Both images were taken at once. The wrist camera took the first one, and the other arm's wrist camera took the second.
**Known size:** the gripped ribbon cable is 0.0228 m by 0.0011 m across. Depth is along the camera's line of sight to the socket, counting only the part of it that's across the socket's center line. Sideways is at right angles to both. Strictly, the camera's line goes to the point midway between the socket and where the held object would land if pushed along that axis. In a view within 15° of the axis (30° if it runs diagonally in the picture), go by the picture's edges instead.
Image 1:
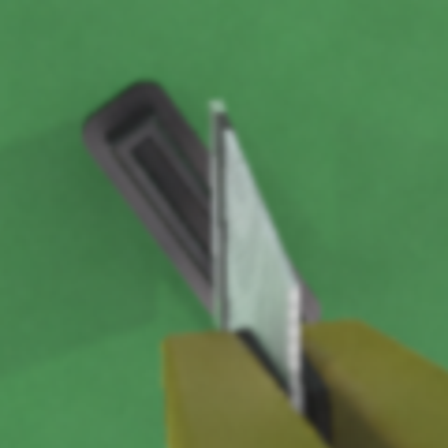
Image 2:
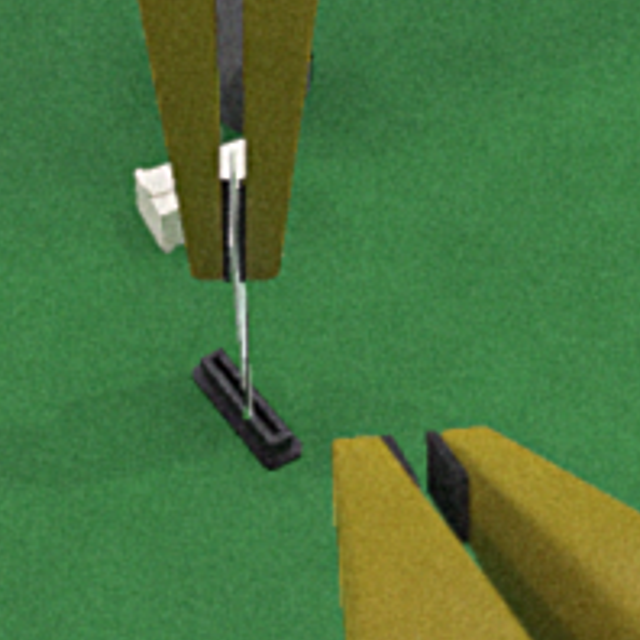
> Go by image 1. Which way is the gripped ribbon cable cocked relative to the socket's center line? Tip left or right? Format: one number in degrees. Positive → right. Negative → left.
+2.7
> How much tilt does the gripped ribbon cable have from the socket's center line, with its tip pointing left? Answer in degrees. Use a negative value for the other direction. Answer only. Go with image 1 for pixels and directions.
-2.7
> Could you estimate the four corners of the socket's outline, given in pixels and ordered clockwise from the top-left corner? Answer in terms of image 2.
(210, 358), (218, 354), (282, 430), (274, 434)
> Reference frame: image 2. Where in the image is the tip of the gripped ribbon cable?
(247, 374)
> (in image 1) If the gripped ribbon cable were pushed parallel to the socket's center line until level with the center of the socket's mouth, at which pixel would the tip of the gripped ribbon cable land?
(214, 211)
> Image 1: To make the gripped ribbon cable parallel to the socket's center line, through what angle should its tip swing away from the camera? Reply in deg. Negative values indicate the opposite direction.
+0.4
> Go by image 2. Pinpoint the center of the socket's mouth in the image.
(245, 393)
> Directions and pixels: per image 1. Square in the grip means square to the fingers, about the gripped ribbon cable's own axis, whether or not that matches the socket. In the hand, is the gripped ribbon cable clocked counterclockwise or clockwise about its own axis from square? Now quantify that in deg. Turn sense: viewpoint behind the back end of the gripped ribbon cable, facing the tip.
0.1 degrees counterclockwise
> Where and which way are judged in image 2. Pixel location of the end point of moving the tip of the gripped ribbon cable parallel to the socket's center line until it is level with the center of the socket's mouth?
(247, 382)
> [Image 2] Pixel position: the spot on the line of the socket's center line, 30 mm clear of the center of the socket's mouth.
(243, 289)
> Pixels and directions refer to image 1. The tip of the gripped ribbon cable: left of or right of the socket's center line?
Right
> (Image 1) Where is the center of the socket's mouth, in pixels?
(212, 242)
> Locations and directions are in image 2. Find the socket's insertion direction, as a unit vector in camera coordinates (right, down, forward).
[0.04, 0.58, 0.82]
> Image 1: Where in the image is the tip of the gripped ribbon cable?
(218, 219)
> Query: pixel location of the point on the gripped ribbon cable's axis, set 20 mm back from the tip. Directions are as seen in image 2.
(241, 307)
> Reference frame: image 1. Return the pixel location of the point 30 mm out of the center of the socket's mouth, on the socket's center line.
(267, 354)
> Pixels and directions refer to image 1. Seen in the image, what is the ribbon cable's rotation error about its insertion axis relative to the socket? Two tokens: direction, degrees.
clockwise 32.7
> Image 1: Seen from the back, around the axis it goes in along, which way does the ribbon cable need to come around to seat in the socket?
Counterclockwise
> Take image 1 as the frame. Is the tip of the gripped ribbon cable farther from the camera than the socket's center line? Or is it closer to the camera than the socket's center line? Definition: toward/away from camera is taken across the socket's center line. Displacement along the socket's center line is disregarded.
Closer
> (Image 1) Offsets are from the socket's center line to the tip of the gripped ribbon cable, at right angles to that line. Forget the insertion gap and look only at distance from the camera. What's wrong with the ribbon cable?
Too close to the camera.
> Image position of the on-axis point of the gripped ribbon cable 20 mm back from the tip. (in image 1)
(245, 295)
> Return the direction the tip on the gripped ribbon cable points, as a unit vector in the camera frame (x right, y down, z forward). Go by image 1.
[0.00, -0.41, 0.91]
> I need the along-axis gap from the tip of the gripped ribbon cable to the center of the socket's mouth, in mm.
2.4
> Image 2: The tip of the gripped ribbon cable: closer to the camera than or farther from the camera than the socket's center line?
Farther
